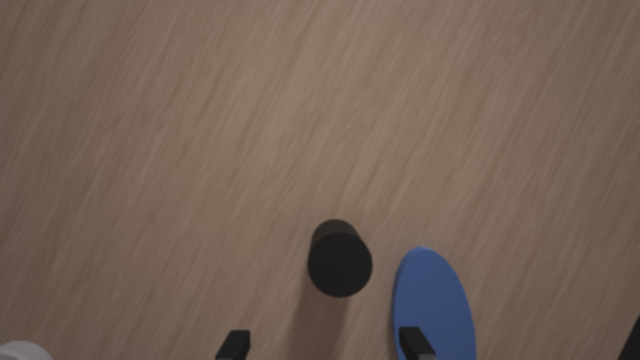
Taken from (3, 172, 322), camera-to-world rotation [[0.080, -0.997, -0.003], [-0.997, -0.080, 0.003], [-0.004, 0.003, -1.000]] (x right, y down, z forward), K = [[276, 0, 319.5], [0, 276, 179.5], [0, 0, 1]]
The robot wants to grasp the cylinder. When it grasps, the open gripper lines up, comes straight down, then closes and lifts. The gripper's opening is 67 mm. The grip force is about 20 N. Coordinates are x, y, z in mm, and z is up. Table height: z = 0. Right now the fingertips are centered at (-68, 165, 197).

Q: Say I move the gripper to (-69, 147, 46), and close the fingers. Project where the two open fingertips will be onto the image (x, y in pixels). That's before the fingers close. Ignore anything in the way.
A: (306, 254) and (373, 252)

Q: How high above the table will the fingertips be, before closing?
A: 46 mm

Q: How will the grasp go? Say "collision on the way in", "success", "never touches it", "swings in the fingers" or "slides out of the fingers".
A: success

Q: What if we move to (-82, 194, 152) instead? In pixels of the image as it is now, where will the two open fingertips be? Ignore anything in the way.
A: (219, 314) and (328, 312)

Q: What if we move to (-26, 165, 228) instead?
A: (237, 267) and (434, 263)

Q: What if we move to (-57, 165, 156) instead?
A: (269, 281) and (380, 279)

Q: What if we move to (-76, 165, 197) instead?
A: (249, 355) and (397, 352)
